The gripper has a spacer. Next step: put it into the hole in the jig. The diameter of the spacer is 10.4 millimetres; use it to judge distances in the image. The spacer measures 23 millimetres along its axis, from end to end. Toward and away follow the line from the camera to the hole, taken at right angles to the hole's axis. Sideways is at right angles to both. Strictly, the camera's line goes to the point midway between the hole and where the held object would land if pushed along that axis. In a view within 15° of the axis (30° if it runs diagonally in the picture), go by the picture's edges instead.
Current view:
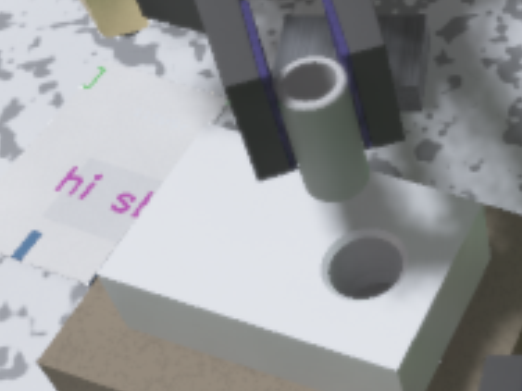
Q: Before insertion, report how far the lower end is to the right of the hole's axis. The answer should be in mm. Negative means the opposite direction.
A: -0.5
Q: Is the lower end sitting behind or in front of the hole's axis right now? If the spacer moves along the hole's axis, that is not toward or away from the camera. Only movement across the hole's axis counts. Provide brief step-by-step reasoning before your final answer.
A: Lower end at (336, 176), hole at (364, 264)
Gap along the axis ≈ 17.9 mm
Pushed straight in, it lands at (354, 239)
Its miss has a component of 26.2 px away from the viewer
Scale that way ≈ 4.85 px/mm
Offset = 26.2 / 4.85 = 5.4 mm
Answer: behind
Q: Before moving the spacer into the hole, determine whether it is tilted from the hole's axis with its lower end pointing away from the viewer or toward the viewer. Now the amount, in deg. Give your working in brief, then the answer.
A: Lower end at (336, 176)
20 mm back along its center line: (313, 94)
If it were straight, that would be at (313, 94)
The difference has a component of 0.1 px away from the viewer
At about 5.03 px/mm, that's 0.1 / 5.03 = 0.0 mm
Its back end leans asin(0.0 / 20) = 0° that way
Answer: 0 degrees
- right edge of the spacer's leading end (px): (369, 167)
